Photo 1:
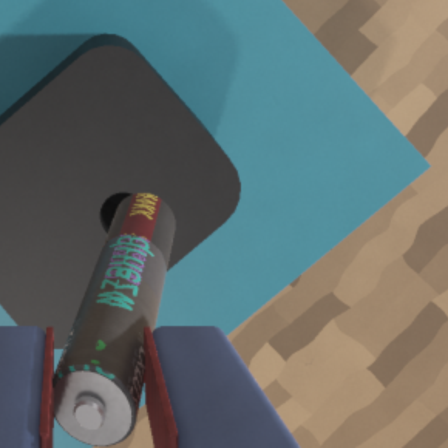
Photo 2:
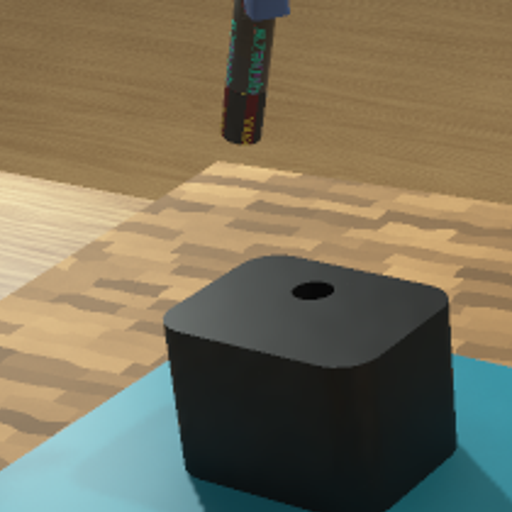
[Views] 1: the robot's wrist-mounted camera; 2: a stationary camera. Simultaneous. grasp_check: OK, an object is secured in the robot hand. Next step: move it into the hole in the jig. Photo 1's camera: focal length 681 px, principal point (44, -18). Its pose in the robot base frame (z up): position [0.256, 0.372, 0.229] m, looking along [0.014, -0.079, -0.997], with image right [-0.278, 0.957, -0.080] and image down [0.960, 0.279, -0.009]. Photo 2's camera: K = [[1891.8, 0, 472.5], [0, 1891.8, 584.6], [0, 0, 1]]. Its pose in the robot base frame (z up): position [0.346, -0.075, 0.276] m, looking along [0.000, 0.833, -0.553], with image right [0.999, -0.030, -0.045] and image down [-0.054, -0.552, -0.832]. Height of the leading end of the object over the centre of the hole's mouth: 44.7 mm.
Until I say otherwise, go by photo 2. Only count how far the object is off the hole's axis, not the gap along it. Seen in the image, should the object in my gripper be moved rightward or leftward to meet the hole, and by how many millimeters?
Rightward, 14 mm
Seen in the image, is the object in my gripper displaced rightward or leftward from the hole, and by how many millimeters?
Leftward, 14 mm
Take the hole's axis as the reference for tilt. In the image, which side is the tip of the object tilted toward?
Left
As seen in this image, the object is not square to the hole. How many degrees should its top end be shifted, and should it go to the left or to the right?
12 degrees, to the left
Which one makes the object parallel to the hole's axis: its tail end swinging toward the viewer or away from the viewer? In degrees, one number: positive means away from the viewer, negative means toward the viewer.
10
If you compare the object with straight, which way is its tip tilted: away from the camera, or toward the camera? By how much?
Away from the camera, 10 degrees
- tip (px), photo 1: (145, 220)
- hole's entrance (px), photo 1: (123, 216)
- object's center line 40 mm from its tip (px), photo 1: (98, 383)
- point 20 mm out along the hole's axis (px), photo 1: (127, 247)
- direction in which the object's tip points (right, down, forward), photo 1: [0.28, -0.16, 0.95]
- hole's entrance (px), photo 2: (313, 290)
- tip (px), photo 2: (240, 135)
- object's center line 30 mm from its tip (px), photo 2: (253, 26)
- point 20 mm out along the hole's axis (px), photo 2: (306, 220)
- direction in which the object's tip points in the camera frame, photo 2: [-0.18, 0.73, 0.66]
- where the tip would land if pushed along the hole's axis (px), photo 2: (259, 296)
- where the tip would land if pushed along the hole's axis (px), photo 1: (133, 157)
